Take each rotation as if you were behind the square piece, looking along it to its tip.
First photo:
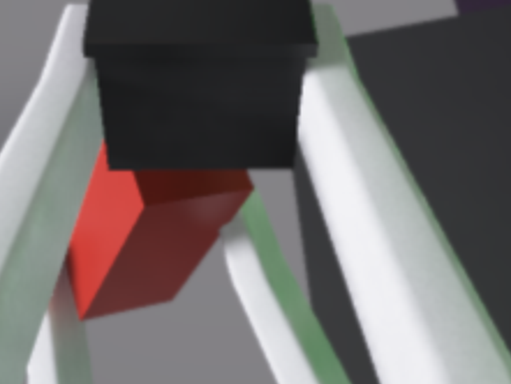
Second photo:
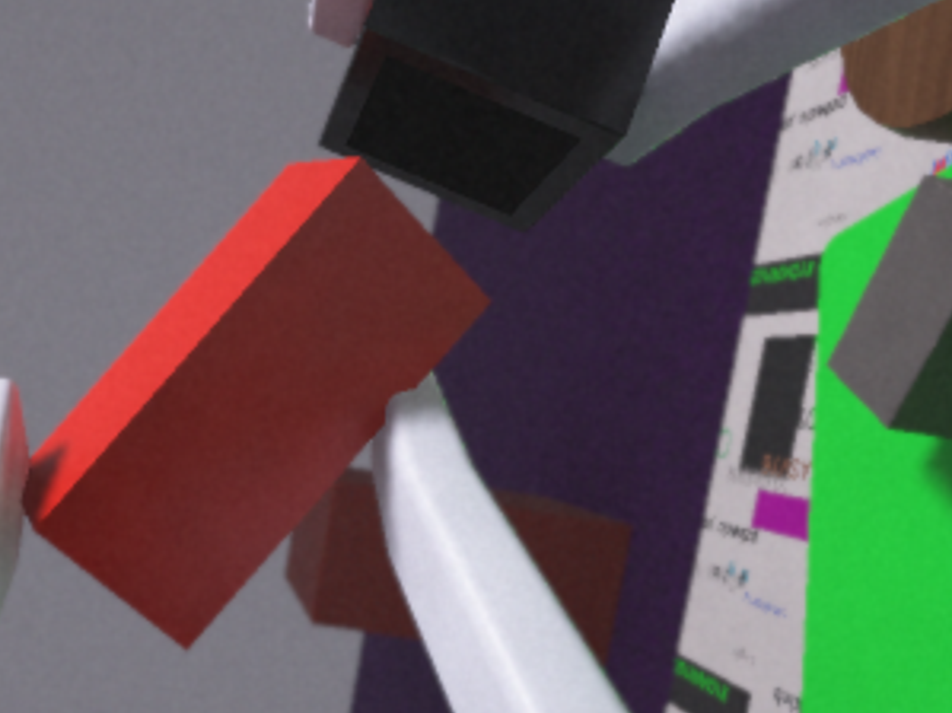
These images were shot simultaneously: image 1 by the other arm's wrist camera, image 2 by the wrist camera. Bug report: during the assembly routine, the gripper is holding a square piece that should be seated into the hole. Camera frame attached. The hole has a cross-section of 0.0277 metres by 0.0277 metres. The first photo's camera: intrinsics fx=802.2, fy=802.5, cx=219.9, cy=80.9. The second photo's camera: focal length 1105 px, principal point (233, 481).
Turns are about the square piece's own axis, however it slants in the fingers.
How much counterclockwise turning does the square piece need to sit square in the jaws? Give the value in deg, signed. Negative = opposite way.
+21
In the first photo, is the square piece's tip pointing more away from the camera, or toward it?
toward
